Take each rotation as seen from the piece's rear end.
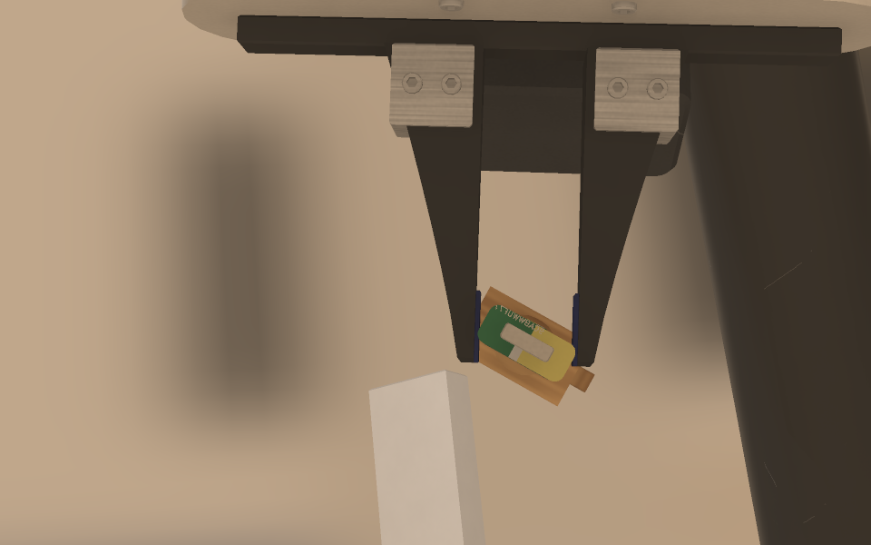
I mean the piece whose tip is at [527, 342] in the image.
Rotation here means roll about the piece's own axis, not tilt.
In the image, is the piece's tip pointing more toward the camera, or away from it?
Toward

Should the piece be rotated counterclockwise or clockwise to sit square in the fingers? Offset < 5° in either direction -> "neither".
Clockwise
